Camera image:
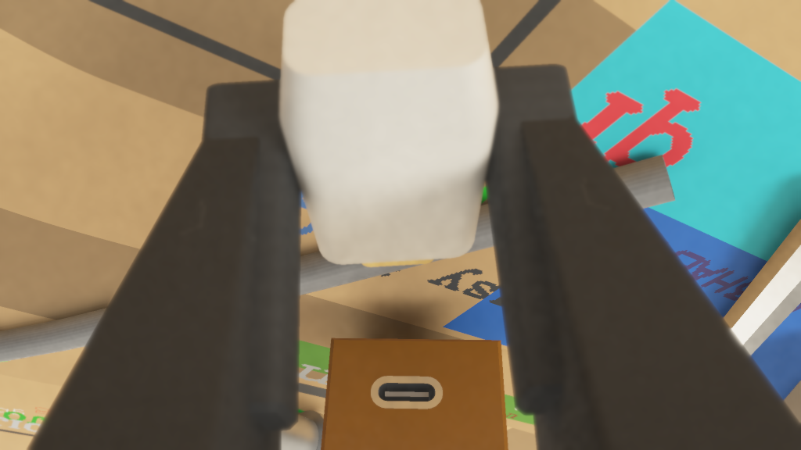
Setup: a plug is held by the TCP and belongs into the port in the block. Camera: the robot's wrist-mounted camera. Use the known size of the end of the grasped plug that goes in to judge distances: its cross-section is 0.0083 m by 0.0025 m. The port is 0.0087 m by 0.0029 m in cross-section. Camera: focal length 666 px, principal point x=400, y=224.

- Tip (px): x=397, y=255
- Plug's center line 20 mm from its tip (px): x=391, y=154
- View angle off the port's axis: 21°
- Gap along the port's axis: 35.8 mm
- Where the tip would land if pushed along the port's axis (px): x=404, y=382
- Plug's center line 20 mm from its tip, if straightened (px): x=390, y=127
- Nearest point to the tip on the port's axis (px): x=400, y=267

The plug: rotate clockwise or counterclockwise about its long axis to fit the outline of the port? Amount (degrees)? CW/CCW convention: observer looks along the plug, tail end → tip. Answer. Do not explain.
4° clockwise

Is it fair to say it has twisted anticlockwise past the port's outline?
Yes

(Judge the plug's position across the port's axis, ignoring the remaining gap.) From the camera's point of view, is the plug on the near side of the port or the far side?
The far side.

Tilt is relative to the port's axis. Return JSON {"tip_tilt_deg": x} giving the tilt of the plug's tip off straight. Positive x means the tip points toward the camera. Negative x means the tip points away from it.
{"tip_tilt_deg": -8}

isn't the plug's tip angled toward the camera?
no
